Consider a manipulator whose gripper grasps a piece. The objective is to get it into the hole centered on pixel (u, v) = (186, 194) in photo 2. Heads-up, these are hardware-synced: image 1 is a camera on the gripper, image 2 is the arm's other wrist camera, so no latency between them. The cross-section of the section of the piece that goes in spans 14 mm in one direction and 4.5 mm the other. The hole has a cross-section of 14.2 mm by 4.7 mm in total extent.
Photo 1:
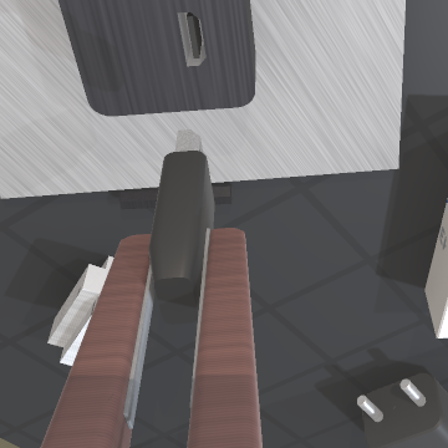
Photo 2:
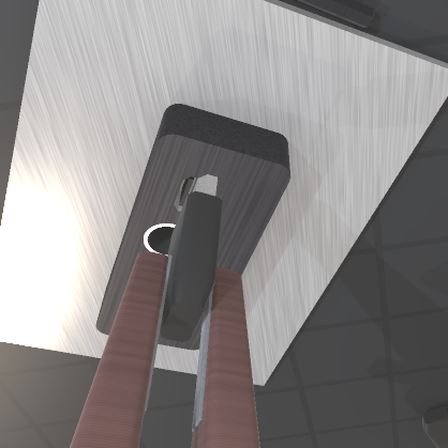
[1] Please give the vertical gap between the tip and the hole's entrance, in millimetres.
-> 19.2 mm
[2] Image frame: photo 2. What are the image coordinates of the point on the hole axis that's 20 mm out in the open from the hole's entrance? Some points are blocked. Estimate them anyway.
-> (178, 242)
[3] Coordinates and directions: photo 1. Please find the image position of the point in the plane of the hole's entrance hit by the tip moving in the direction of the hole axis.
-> (200, 102)
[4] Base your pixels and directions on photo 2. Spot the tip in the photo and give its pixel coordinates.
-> (200, 194)
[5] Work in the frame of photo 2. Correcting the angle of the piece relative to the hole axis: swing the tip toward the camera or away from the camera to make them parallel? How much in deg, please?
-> 0°
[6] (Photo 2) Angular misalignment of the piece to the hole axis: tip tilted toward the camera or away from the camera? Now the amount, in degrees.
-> 0°
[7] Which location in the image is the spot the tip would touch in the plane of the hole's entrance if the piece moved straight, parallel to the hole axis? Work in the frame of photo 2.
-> (206, 150)
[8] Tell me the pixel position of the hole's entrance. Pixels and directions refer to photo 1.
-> (192, 39)
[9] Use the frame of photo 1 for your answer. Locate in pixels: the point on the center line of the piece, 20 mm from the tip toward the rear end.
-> (185, 219)
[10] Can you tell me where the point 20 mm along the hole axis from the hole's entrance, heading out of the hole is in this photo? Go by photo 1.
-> (184, 89)
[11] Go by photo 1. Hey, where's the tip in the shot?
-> (193, 153)
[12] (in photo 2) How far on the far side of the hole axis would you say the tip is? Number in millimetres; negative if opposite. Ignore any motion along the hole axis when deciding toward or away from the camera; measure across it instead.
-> -17.4
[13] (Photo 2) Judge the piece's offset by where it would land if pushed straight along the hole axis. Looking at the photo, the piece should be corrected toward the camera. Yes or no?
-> No
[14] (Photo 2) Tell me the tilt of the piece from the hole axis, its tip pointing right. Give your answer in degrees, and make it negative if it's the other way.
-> 1
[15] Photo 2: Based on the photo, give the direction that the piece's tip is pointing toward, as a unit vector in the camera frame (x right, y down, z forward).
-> [-0.06, -0.57, 0.82]
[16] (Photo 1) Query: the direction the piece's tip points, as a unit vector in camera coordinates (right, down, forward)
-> [-0.09, -0.56, 0.82]
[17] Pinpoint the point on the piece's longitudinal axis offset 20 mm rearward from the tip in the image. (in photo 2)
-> (192, 251)
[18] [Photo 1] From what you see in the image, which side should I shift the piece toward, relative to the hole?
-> The left
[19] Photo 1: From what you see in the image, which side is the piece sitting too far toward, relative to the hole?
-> The right
